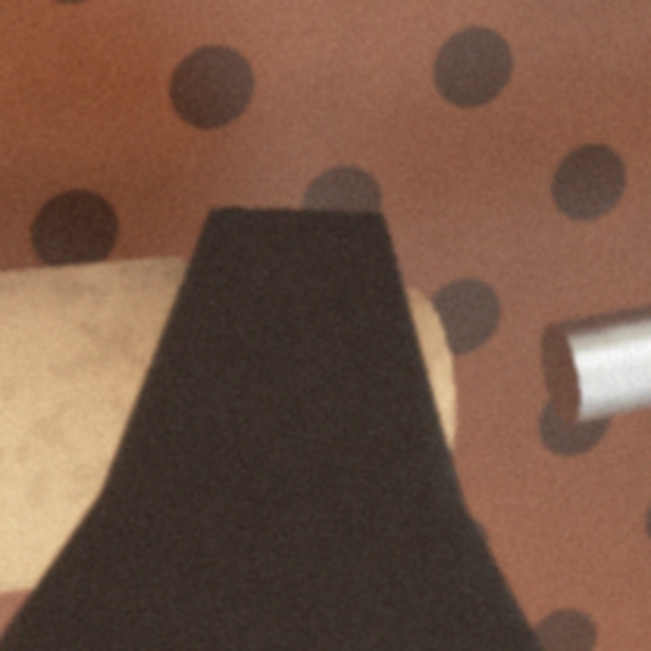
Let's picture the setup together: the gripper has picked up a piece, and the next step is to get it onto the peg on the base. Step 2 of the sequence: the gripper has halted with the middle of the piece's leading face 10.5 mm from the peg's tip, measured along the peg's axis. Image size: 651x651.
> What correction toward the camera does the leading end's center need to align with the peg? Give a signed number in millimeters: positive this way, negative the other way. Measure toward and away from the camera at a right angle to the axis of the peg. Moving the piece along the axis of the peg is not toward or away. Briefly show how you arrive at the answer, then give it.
Leading end at [422, 382], peg at [560, 373]
Gap along the axis ≈ 10.5 mm
Pushed straight on, it lands at [573, 352]
Its miss has a component of 16.8 px toward the camera
Scale that way ≈ 5.38 px/mm
Offset = 16.8 / 5.38 = 3.1 mm
Answer: -3.1
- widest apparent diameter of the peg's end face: 102 px
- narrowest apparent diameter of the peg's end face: 35 px
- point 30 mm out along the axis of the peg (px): [122, 462]
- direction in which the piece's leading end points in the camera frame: [0.95, -0.06, 0.31]
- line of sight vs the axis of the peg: 69°
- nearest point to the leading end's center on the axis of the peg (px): [412, 403]
